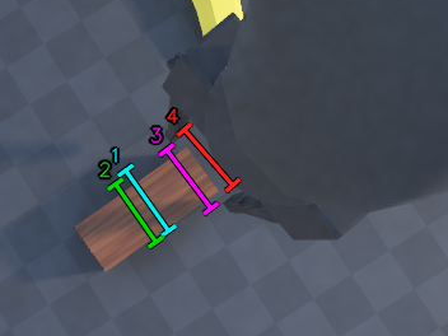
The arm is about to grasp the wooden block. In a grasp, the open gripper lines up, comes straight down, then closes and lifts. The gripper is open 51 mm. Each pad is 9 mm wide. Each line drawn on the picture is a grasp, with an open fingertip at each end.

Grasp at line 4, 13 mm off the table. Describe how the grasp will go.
The fingers miss it, and close on air.
